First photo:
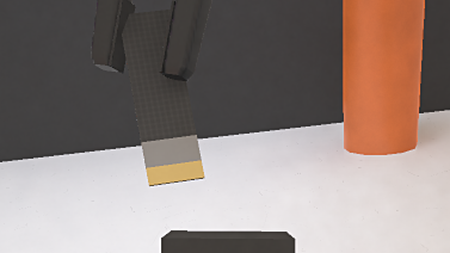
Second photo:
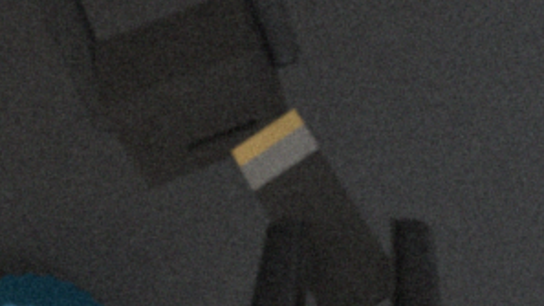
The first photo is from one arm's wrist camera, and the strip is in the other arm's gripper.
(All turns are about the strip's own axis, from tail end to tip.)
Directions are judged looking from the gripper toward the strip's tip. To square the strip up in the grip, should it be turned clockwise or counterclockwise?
clockwise
